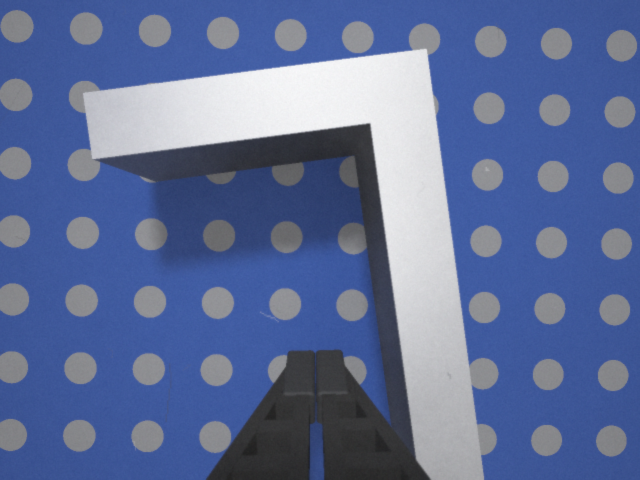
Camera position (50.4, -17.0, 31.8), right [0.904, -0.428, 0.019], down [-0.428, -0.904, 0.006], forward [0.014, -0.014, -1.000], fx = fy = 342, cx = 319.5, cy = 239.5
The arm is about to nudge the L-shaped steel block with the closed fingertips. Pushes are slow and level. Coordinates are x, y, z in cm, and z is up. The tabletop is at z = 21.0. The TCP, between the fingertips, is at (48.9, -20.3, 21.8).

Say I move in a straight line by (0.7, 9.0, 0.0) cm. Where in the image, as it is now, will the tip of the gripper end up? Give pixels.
(202, 73)

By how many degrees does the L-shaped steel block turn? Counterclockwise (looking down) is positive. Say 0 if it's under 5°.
-17

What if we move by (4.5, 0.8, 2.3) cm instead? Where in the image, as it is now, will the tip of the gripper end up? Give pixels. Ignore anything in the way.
(479, 283)
